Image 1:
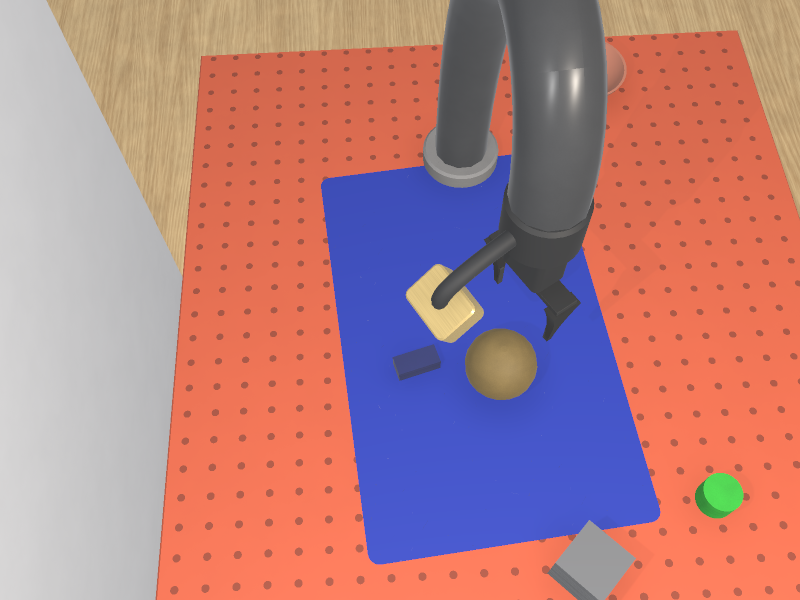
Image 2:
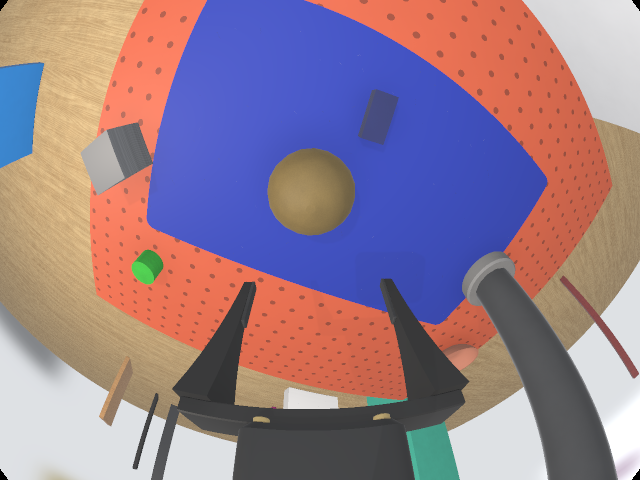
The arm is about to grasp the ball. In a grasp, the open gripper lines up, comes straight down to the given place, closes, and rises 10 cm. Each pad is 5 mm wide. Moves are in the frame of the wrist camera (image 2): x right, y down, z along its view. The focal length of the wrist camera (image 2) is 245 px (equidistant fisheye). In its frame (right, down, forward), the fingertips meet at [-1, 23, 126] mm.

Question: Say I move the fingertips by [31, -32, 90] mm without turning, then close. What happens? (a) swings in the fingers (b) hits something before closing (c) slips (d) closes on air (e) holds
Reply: b

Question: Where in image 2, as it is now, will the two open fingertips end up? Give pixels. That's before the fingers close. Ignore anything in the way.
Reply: [316, 231] and [389, 229]
